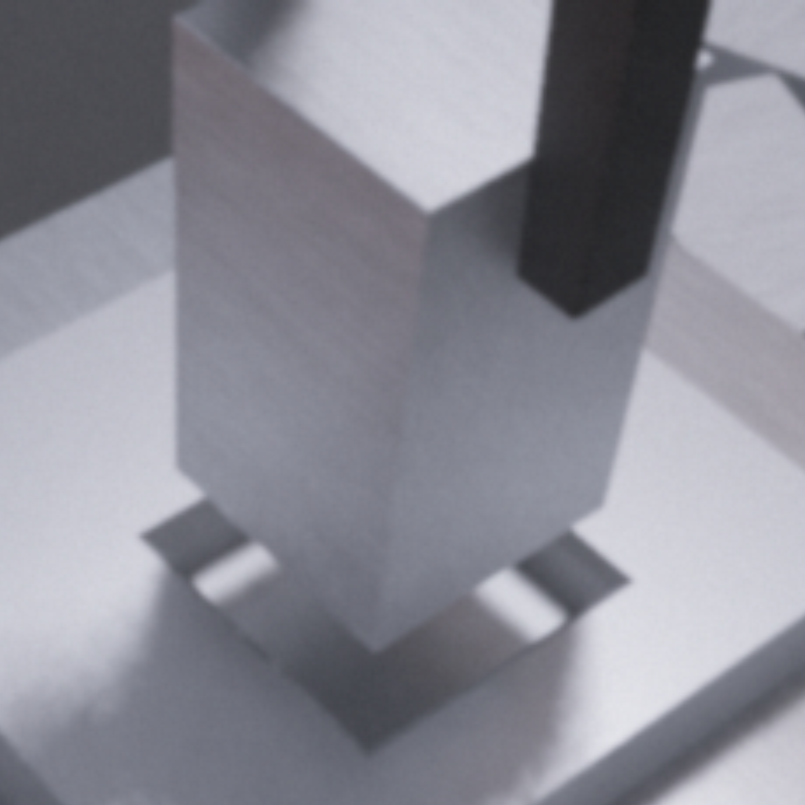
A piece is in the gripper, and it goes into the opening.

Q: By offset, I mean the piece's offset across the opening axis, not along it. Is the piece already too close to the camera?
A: No

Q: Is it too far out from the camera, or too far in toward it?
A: Too far out from the camera, 2 mm.

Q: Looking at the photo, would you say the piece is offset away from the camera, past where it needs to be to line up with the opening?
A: Yes
